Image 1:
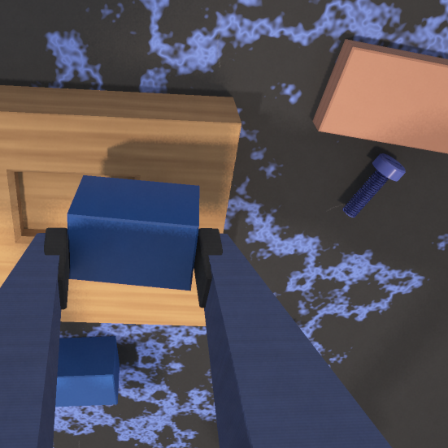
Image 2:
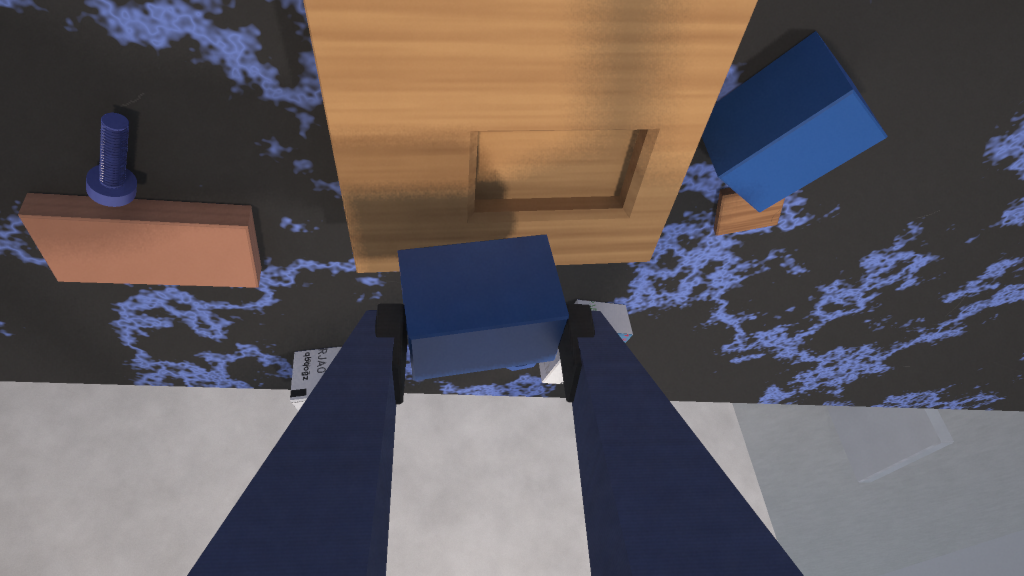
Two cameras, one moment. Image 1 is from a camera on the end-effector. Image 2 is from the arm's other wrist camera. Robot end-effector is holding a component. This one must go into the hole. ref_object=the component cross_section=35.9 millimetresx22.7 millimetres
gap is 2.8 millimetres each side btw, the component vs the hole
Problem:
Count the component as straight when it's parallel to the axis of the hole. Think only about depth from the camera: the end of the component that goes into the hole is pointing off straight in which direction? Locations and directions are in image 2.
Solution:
Toward the camera
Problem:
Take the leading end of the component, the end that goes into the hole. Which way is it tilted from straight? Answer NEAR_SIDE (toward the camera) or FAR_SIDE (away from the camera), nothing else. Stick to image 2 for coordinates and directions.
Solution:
NEAR_SIDE
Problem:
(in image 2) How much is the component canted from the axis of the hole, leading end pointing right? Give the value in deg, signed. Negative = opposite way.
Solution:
-5
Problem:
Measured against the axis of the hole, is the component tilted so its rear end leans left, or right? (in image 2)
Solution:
Right
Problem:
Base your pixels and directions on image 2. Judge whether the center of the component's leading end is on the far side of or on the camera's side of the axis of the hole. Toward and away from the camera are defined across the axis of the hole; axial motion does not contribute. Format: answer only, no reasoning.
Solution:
Far side
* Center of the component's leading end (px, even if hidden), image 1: [139, 210]
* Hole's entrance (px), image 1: [75, 210]
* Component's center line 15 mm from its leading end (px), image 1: [134, 237]
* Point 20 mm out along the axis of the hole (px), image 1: [68, 245]
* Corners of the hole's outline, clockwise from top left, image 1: [12, 174], [134, 179], [131, 243], [20, 239]
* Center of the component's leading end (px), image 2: [471, 267]
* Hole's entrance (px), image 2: [557, 178]
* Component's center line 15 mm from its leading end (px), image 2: [481, 318]
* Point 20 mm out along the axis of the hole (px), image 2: [570, 239]
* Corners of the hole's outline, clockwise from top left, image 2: [478, 137], [649, 135], [624, 213], [474, 218]
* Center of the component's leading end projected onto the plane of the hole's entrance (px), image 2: [467, 216]
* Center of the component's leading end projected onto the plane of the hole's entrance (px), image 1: [140, 182]
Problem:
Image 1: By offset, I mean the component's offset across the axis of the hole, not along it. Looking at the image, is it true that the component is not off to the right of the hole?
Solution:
No
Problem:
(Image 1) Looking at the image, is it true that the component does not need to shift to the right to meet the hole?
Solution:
Yes
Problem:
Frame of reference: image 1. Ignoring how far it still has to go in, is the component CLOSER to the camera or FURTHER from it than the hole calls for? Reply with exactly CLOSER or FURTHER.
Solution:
CLOSER
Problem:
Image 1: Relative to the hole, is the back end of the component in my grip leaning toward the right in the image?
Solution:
No
